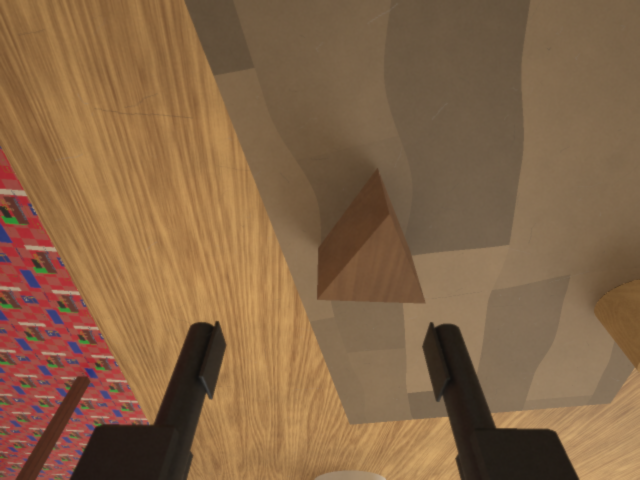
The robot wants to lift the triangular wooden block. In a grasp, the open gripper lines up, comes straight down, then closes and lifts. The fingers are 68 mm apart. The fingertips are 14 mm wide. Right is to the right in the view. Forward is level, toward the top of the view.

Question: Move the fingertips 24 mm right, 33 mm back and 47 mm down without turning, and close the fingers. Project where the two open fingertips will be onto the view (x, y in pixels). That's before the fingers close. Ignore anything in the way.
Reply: [304, 293] and [439, 293]

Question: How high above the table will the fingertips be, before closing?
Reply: 16 mm

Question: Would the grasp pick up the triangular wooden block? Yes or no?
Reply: No
